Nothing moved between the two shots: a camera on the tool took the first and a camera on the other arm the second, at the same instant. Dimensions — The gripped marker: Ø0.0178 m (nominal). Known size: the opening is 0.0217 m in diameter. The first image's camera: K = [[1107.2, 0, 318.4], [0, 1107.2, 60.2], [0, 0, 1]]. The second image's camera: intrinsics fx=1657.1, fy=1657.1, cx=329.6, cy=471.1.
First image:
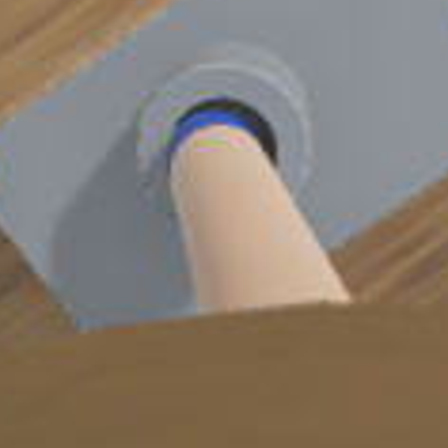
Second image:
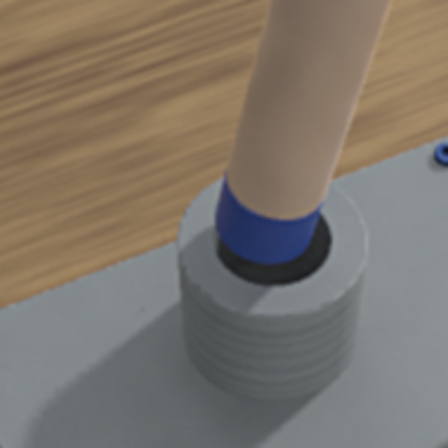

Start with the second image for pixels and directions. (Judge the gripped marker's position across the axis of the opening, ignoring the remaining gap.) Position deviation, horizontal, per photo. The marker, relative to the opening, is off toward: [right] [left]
Left

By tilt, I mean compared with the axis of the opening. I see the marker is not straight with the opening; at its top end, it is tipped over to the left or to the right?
It is tipped to the right.

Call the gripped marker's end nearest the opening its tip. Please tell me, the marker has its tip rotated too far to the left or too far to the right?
Too far to the left.
